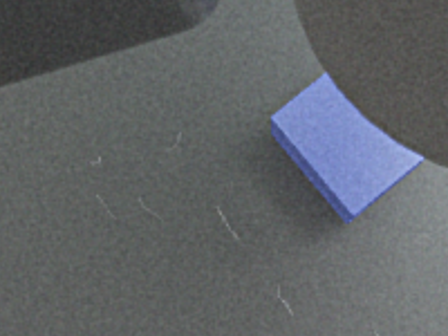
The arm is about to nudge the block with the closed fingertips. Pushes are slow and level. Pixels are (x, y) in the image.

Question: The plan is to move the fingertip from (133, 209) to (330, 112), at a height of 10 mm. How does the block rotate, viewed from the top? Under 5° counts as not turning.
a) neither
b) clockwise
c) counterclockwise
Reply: b
